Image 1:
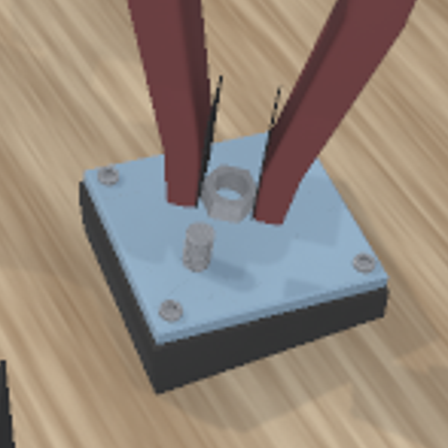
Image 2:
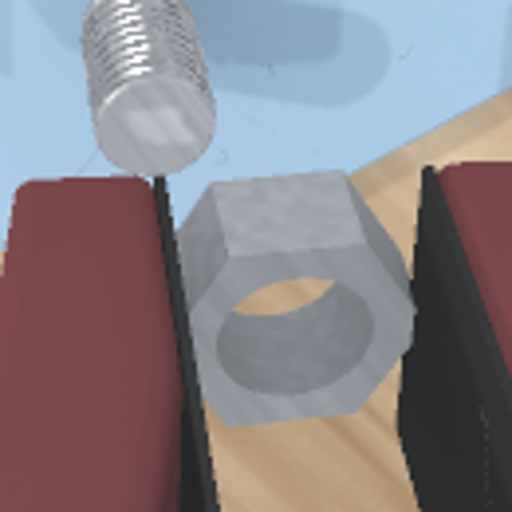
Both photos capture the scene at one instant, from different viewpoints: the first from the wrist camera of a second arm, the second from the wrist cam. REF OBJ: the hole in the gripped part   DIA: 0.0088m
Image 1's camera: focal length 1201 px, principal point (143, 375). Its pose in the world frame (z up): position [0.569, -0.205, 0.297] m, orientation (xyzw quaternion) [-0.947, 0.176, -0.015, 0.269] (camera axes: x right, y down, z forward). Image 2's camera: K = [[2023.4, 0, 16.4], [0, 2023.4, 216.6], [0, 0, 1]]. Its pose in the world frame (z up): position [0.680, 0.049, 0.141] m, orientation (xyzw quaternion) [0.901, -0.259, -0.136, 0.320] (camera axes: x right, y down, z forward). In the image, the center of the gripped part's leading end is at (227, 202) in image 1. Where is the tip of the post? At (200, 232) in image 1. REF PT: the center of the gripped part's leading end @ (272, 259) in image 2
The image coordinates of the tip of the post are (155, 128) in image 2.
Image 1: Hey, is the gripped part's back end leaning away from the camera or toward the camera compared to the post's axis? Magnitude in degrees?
toward, 3.5 degrees
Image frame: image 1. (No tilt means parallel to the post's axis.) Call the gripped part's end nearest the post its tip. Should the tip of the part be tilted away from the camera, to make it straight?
No
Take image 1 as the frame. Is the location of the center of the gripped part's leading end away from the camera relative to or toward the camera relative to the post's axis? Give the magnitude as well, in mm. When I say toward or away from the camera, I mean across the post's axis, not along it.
toward, 0.5 mm
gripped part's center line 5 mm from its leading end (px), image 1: (230, 190)
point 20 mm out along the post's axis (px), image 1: (209, 181)
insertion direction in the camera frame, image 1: [-0.07, 0.56, 0.83]
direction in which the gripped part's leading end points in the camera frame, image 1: [-0.10, 0.50, 0.86]
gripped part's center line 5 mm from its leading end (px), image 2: (288, 316)
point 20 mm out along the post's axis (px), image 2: (191, 326)
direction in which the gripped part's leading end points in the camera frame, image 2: [-0.09, -0.63, 0.77]
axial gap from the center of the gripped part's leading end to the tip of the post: 13.9 mm
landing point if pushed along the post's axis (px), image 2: (240, 127)
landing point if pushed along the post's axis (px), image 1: (220, 237)
